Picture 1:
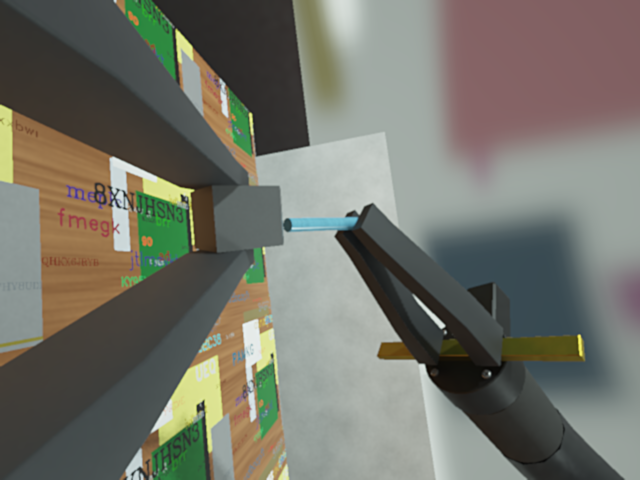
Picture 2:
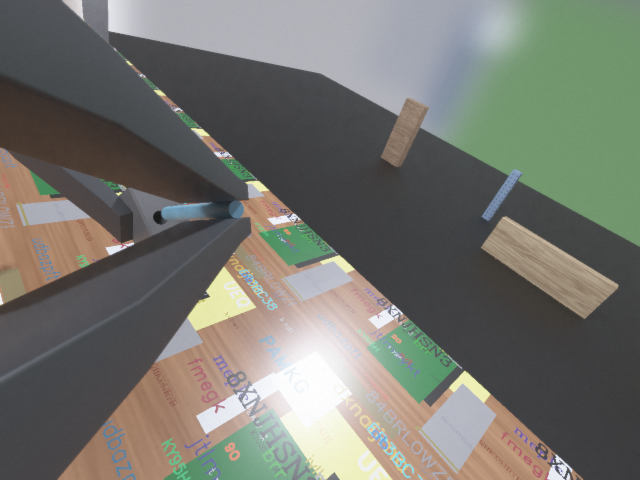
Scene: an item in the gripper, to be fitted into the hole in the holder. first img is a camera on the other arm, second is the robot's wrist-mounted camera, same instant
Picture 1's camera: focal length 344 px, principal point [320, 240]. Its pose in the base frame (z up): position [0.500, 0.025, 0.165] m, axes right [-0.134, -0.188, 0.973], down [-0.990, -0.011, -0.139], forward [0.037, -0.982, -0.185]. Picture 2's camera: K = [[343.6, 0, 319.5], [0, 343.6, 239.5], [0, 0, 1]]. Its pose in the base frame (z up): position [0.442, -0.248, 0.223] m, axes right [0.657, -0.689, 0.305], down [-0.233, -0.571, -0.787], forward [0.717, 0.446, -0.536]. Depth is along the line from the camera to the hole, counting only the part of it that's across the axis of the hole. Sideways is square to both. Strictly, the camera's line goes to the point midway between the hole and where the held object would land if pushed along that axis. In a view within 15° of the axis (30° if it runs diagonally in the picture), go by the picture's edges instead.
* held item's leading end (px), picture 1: [287, 225]
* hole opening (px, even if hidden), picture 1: [263, 224]
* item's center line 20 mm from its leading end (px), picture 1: [320, 224]
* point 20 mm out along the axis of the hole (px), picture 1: [303, 221]
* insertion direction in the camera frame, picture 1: [-0.81, 0.09, -0.58]
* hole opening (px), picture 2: [160, 217]
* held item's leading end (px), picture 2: [168, 213]
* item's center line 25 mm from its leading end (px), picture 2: [193, 211]
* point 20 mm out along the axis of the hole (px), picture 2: [177, 209]
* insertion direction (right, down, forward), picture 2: [-0.71, 0.14, 0.69]
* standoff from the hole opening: 12 mm
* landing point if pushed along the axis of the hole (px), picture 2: [158, 217]
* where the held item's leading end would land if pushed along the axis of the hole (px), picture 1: [263, 226]
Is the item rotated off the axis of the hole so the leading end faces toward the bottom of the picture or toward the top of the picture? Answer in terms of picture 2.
up
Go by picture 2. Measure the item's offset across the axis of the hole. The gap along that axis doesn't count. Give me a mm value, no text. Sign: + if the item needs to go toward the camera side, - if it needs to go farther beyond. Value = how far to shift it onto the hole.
-1
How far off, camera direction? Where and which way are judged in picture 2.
1 mm too close to the camera.
